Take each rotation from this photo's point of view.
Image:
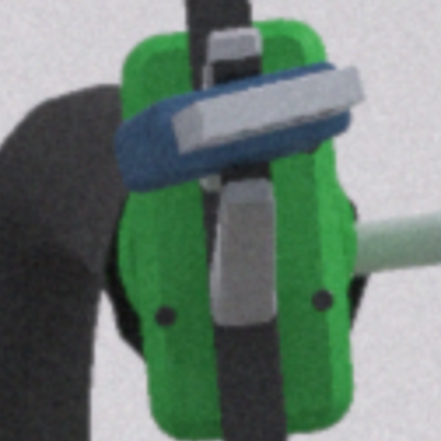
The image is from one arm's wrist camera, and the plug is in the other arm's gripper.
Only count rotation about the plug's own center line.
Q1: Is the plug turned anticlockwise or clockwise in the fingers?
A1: Anticlockwise
